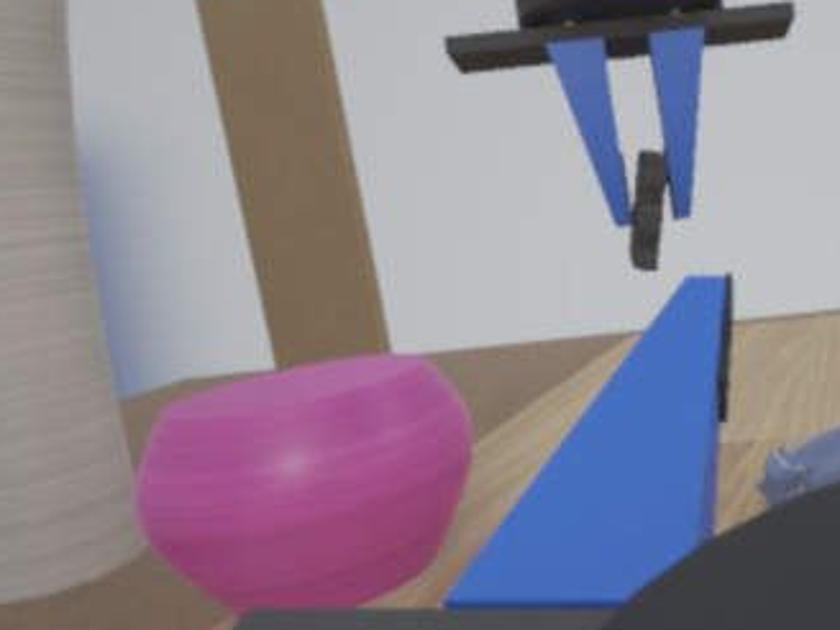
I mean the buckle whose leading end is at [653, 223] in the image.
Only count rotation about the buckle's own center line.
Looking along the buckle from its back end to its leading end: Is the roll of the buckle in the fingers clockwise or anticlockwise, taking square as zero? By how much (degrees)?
Anticlockwise, 14°
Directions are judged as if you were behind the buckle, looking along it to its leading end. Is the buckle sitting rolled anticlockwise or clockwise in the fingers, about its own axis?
Anticlockwise
